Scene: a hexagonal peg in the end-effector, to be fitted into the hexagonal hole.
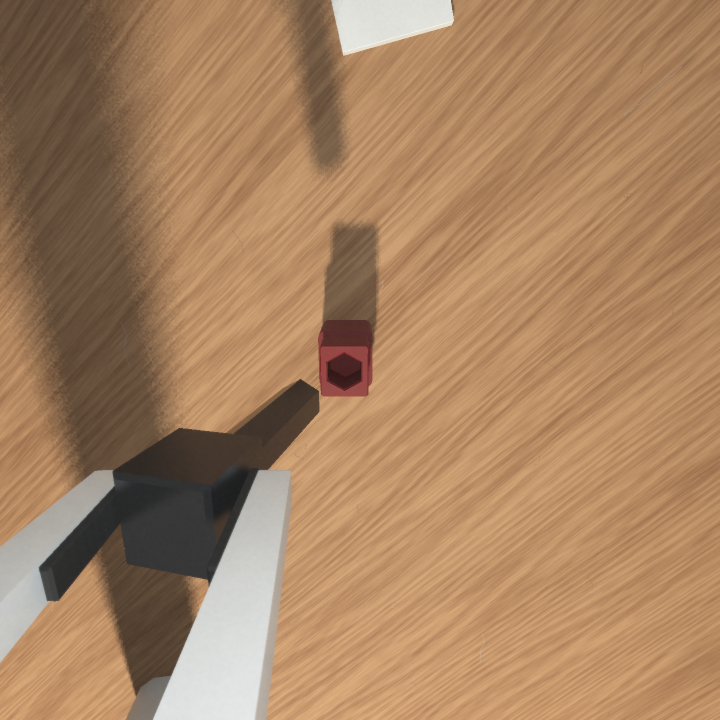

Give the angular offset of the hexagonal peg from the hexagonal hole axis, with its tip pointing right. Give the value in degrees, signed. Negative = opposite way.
14

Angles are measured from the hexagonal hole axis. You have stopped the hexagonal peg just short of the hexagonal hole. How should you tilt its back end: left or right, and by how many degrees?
Right, 14°

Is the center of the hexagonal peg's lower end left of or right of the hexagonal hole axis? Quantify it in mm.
13 mm left

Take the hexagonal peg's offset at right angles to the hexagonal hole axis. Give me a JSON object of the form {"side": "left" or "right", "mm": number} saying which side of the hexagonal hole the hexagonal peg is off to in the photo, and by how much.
{"side": "left", "mm": 13}

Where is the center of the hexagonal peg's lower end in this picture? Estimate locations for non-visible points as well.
[302, 398]

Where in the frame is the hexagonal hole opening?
[344, 371]

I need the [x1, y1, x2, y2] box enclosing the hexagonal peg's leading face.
[286, 382, 317, 415]

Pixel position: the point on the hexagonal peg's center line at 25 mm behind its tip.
[271, 428]

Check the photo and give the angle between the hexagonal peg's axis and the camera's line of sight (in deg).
29

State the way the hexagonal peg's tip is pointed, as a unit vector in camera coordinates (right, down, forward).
[0.24, -0.25, 0.94]

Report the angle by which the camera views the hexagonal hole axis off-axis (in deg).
18

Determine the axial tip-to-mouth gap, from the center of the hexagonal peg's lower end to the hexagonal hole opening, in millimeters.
30

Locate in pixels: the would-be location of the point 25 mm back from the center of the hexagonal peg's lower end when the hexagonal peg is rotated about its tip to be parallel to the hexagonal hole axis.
[291, 431]

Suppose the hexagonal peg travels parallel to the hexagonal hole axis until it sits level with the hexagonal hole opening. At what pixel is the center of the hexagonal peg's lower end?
[311, 370]

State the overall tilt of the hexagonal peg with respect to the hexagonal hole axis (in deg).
14
